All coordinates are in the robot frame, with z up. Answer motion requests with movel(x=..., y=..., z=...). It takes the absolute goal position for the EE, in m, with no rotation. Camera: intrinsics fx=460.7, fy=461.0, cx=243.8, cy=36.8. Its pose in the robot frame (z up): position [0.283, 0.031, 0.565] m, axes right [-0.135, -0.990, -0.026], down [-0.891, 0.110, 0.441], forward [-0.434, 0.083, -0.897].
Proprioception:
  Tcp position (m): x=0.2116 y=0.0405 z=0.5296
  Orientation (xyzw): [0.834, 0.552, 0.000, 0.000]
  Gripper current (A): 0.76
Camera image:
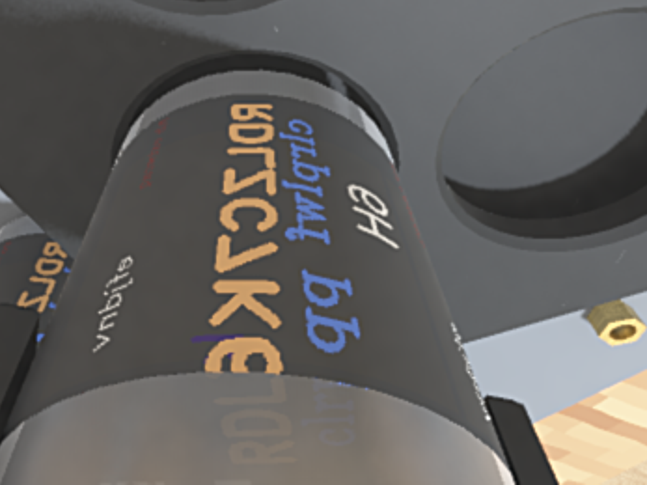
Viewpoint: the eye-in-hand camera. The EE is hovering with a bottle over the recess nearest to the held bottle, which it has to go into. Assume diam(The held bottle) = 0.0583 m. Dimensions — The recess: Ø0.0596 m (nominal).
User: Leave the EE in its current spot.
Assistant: movel(x=0.2116, y=0.0405, z=0.5296)
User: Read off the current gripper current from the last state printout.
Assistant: 0.76 A
